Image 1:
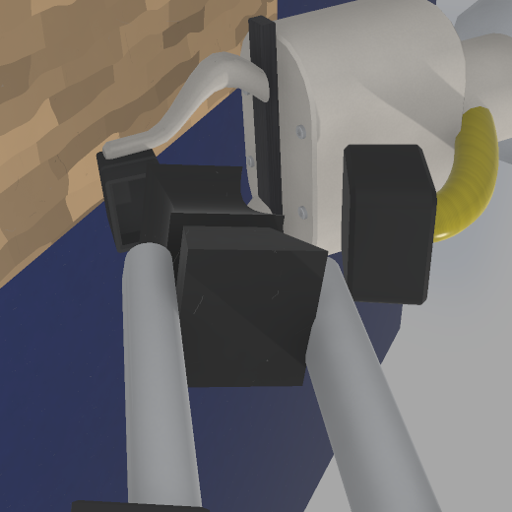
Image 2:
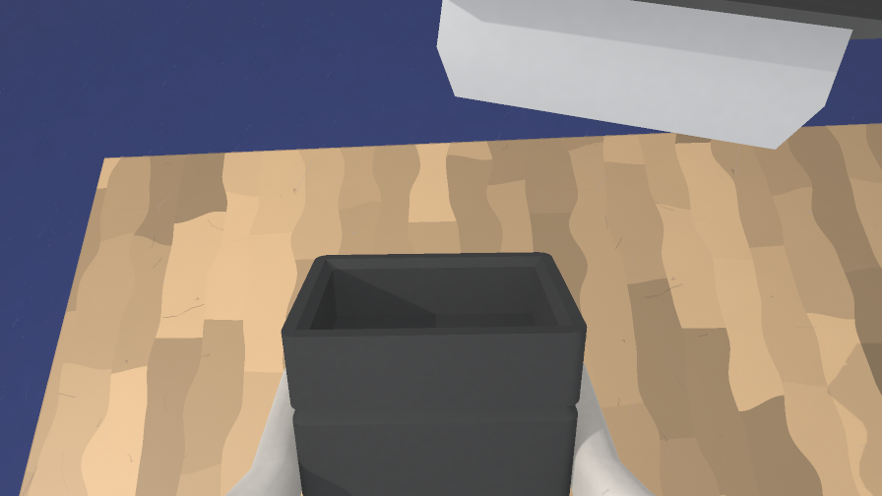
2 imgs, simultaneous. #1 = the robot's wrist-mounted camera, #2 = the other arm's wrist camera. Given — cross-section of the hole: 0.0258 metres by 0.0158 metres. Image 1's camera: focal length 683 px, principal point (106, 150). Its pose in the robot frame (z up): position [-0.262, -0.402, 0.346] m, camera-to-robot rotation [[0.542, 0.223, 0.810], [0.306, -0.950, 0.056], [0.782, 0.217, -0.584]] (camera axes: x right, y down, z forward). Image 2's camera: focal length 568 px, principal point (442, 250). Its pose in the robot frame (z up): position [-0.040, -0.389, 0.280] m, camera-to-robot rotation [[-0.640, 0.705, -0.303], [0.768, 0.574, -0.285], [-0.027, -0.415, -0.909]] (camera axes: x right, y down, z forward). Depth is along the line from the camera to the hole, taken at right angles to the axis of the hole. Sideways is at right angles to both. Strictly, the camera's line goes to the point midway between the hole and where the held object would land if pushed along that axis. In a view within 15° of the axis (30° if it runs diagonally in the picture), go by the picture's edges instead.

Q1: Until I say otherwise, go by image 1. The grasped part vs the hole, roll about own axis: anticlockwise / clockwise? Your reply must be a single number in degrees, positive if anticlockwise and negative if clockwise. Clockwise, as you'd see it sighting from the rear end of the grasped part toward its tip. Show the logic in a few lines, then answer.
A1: Across its tip, its midline runs from (162, 203) to (204, 204)
Matched to the hole, that would run from (163, 208) to (204, 199)
So it's rolled about 14° clockwise
Answer: -14

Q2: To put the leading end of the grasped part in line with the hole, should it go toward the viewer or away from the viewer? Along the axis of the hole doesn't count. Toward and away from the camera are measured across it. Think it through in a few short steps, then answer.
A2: Image 1: tip at (183, 203), hole at (139, 212)
Image 2: tip at (604, 112), hole at (434, 288)
Let g be the gap along the axis, d the offset away from image 1's camera, and s the offset to the right in image 1
s ≈ 14.6 mm
In image 1 it looks 2.2 mm out along the axis: 0.56 g + 0.83 d - 0.04 s = 2.2
In image 2 it looks 14.1 mm out along the axis: 0.9 g - 0.1 d - 0.43 s = 14.1
Solving: g = 21.4 mm, d = -11.1 mm
Answer: away

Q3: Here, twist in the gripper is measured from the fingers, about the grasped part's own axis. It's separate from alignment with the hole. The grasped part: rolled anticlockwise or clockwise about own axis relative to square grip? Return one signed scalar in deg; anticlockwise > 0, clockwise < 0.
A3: 1

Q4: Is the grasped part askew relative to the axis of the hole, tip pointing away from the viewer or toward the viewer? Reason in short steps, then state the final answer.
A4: If it were straight, the grasped part would be seen about 35° from end-on
It's seen about 27° from end-on
Its rear end leans 35 - 27 = 8° toward the viewer, so its tip points away from the viewer
Answer: away

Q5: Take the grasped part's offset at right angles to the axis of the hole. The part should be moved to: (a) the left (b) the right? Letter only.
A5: a

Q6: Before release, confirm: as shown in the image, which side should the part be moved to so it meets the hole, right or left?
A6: Left
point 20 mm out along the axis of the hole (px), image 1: (151, 244)
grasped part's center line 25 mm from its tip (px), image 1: (203, 239)
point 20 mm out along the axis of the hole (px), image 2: (431, 110)
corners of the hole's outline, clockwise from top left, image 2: (332, 262), (534, 259), (561, 320), (307, 324)
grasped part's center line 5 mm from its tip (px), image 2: (619, 47)
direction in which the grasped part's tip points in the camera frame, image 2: [-0.14, 0.92, 0.36]
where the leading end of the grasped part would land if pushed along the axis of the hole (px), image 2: (581, 340)
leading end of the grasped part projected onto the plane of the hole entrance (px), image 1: (167, 171)
